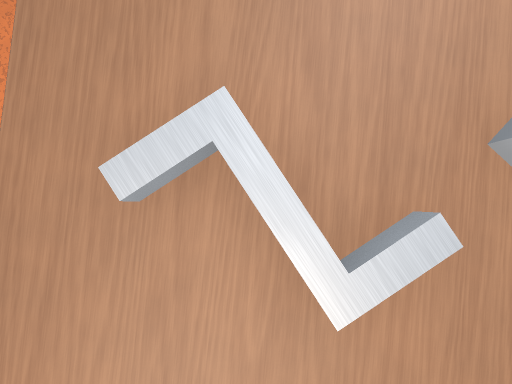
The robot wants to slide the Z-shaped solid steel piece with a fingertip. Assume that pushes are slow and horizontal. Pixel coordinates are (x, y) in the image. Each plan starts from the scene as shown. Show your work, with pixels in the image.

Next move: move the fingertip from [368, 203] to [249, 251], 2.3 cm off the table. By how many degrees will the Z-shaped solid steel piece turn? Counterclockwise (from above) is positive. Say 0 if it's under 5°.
Center of mass: [278, 206]
Looking along the push, its line passes 1.8 cm left of the center of mass.
Pushing on the left turns it clockwise.
Answer: -26

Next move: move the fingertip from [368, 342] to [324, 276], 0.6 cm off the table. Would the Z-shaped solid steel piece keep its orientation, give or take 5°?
Center of mass: [278, 206]
Looking along the push, its line passes 0.1 cm right of the center of mass.
That leaves almost no lever to turn it.
Answer: Yes

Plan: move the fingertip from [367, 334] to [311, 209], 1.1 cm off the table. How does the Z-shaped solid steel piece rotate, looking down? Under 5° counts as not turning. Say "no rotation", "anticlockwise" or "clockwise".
Center of mass: [278, 206]
Looking along the push, its line passes 1.9 cm right of the center of mass.
Pushing on the right turns it counterclockwise.
Answer: anticlockwise

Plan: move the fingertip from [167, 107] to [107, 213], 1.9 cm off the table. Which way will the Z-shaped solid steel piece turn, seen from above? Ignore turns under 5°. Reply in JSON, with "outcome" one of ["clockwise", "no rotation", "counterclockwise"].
Center of mass: [278, 206]
Looking along the push, its line passes 9.0 cm right of the center of mass.
Pushing on the right turns it counterclockwise.
Answer: {"outcome": "counterclockwise"}

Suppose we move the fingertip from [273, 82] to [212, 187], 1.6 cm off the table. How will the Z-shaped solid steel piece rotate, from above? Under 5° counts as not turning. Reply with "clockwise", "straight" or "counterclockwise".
Center of mass: [278, 206]
Looking along the push, its line passes 4.2 cm right of the center of mass.
Pushing on the right turns it counterclockwise.
Answer: counterclockwise

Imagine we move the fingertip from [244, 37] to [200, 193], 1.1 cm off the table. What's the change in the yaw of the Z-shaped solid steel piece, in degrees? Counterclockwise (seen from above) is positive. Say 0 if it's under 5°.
Center of mass: [278, 206]
Looking along the push, its line passes 5.0 cm right of the center of mass.
Pushing on the right turns it counterclockwise.
Answer: 28

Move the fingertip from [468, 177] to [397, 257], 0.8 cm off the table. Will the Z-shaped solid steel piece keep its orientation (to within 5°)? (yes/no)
Center of mass: [278, 206]
Looking along the push, its line passes 7.9 cm left of the center of mass.
Pushing on the left turns it clockwise.
Answer: no

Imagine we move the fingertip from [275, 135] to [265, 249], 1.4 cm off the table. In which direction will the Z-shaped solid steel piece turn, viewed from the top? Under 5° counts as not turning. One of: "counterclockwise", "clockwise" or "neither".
Center of mass: [278, 206]
Looking along the push, its line passes 0.5 cm right of the center of mass.
Pushing on the right turns it counterclockwise.
Answer: counterclockwise
